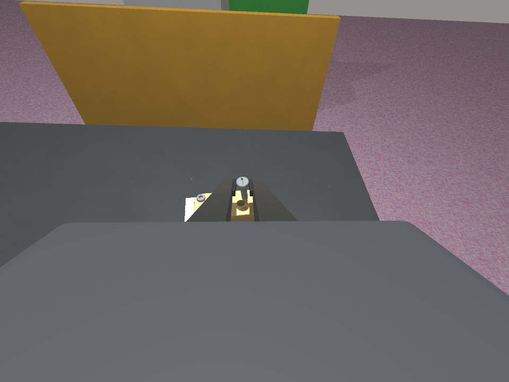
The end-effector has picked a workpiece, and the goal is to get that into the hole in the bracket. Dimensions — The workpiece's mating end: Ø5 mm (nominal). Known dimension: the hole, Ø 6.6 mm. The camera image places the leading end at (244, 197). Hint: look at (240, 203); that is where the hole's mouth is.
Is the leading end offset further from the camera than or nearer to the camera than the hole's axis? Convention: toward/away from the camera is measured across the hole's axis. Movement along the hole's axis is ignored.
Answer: further
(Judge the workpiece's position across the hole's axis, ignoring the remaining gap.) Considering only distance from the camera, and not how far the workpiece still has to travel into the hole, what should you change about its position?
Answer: Move it closer to the camera
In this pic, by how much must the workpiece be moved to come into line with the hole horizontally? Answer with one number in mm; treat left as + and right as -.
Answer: +3.1 mm
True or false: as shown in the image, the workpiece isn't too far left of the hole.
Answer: True
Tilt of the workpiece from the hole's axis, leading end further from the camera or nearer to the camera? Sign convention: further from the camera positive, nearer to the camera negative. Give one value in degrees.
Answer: 3.8
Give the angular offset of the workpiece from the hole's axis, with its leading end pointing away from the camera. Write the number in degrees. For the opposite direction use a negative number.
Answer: 3.8
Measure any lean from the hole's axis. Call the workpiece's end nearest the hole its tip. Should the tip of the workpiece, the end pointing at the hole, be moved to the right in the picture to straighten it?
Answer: No
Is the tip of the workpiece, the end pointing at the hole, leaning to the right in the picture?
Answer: Yes
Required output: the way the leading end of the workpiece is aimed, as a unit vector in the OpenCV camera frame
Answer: [0.06, 0.61, 0.79]
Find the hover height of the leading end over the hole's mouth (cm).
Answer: 0.25 cm
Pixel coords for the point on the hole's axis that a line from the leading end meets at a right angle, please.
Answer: (240, 201)
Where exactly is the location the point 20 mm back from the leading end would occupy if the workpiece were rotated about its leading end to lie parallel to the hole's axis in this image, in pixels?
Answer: (245, 180)
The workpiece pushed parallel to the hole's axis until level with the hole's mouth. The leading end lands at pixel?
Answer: (244, 199)
